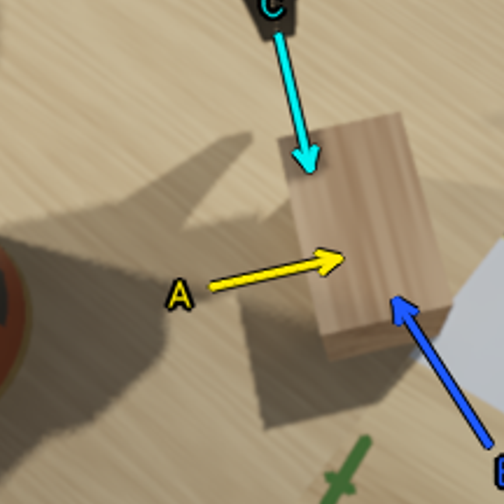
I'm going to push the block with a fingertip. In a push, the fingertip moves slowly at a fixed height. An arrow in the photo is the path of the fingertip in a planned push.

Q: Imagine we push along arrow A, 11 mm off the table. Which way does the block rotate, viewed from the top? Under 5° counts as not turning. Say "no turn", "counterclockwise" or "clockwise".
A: no turn
